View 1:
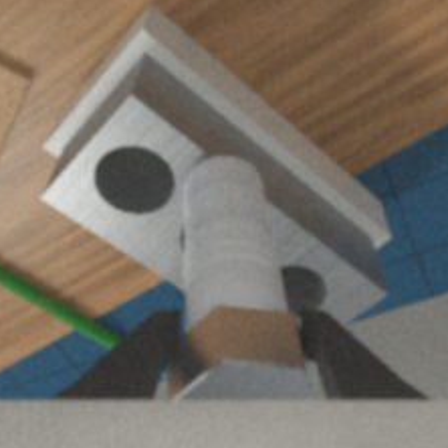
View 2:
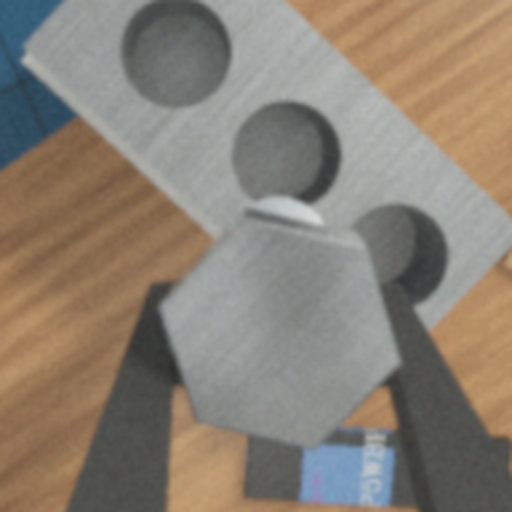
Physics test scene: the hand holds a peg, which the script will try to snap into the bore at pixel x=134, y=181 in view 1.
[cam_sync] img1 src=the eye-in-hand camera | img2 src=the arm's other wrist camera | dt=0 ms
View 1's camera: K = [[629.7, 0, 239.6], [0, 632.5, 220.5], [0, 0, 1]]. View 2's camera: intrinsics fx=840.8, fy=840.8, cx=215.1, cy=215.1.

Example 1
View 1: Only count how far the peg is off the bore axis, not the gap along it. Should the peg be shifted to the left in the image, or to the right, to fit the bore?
It should be shifted to the left.

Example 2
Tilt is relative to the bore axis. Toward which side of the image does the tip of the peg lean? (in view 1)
Left

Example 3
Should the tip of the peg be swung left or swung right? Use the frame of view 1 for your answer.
It should be swung right.

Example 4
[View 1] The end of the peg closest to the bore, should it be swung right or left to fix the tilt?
It should be swung right.
